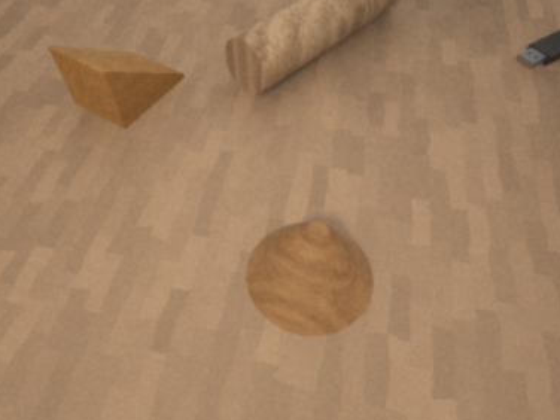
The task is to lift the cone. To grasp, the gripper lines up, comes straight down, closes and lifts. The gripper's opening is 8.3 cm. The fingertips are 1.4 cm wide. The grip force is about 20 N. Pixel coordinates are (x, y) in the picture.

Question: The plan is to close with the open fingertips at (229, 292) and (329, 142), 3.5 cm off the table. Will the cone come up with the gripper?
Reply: No
